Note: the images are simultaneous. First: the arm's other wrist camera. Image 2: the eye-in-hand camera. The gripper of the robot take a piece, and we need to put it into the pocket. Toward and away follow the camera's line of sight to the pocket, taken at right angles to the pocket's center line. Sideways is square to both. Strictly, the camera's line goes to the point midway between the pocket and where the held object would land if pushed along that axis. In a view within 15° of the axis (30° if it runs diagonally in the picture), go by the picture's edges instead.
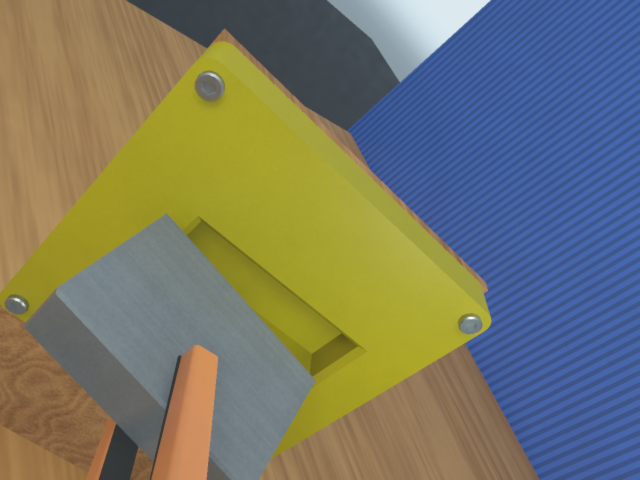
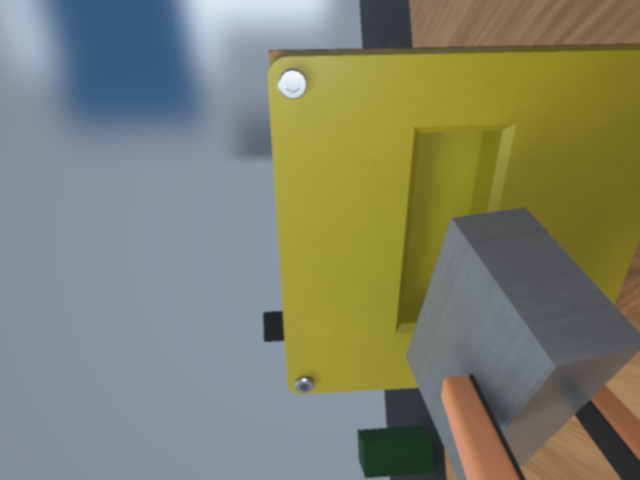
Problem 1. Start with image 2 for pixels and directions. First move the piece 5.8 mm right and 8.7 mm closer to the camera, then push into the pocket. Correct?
No. Swing the piece's tail end 18.7 degrees closer to the camera, pivoting on its leading end. Then make that move, and push it straight in.

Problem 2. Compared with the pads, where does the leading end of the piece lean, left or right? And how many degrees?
13.0 degrees left
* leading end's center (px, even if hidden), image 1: (223, 312)
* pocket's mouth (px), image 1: (259, 311)
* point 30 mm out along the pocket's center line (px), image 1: (239, 394)
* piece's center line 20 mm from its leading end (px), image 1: (179, 359)
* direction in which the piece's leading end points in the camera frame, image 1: [0.38, -0.45, 0.81]
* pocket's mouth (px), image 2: (448, 241)
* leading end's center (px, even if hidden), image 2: (454, 291)
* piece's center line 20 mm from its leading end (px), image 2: (493, 356)
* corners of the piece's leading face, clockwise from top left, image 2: (452, 217), (519, 208), (456, 343), (407, 353)
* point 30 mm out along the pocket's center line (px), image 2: (495, 308)
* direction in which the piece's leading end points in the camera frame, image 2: [-0.24, -0.68, 0.69]
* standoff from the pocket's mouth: 9.1 mm
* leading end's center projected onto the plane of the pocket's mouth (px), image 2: (443, 273)
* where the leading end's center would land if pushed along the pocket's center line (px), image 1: (230, 290)

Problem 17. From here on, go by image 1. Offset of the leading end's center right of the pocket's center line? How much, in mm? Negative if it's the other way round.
-9.2

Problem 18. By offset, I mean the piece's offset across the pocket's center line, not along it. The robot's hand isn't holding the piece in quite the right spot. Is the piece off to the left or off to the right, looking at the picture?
It's off to the left.
